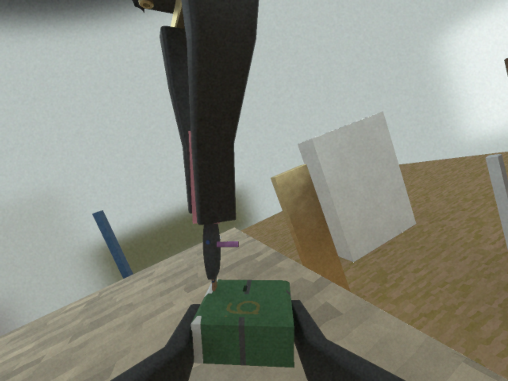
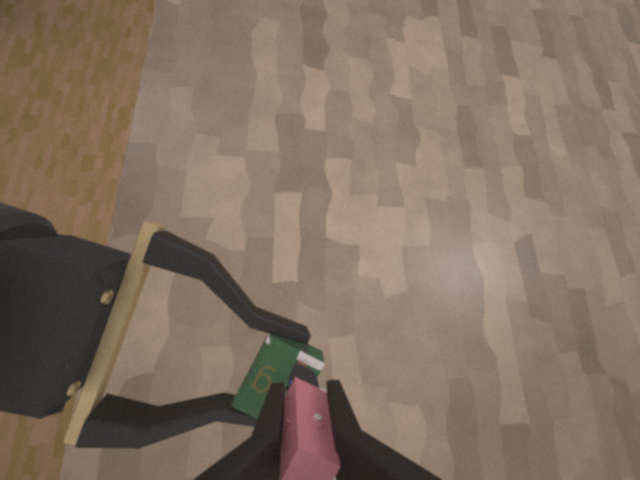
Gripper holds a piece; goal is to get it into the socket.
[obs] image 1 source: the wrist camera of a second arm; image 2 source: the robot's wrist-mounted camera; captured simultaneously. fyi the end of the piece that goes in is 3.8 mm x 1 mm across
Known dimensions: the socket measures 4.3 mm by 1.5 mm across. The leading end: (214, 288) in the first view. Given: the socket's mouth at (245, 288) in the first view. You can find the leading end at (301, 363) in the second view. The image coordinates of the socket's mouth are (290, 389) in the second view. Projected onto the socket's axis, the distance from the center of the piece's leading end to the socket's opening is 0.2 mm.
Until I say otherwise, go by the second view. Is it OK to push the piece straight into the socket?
Not yet. Shift the piece 4.1 mm left and 10.9 mm farther from the camera. Then guide it straight in.

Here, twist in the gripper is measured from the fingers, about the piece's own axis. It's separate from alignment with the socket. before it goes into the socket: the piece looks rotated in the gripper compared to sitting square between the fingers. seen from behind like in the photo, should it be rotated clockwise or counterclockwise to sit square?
counterclockwise

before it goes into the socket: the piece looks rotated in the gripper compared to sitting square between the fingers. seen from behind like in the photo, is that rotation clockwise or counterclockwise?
clockwise
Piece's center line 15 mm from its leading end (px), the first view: (212, 251)
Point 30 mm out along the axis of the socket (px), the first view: (241, 212)
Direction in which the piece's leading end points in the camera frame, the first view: [0.04, 0.99, 0.13]
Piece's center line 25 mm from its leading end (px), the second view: (304, 394)
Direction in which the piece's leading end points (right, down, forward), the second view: [-0.09, -0.02, 1.00]
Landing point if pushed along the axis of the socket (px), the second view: (301, 363)
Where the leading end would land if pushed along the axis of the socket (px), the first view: (214, 289)
